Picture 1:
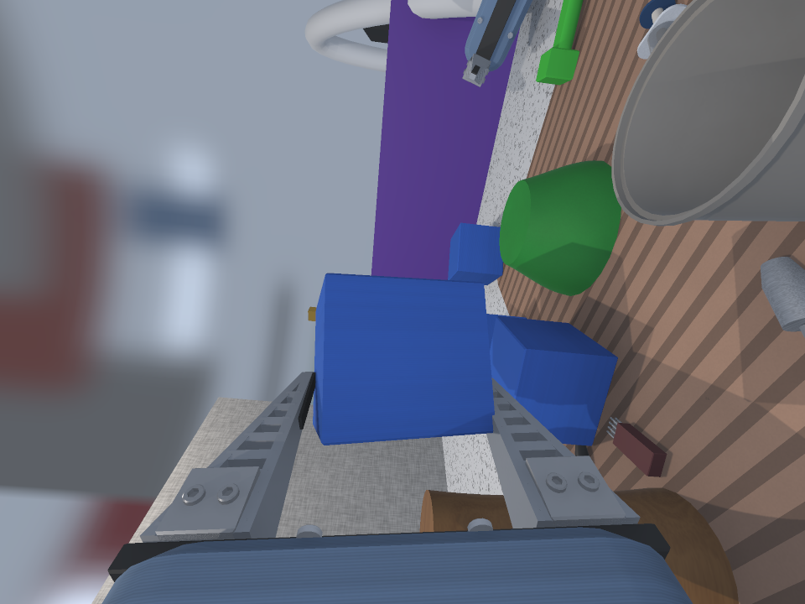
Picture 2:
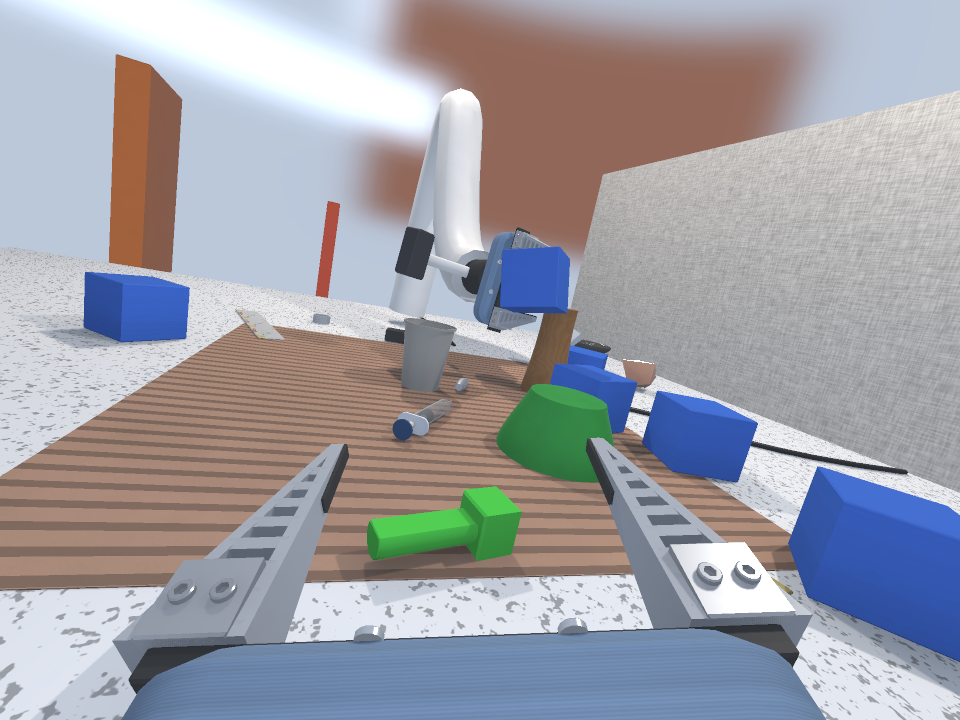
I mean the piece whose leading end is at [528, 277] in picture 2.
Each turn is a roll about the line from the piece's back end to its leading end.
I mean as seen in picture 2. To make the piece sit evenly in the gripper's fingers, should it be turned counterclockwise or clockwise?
Clockwise
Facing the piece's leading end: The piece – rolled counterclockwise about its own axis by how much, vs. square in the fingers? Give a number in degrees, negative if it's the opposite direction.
14.8
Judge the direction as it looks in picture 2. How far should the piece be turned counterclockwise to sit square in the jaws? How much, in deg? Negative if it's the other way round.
-14.8
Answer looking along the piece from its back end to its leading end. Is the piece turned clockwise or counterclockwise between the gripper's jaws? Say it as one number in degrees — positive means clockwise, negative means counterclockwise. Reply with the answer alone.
14.8
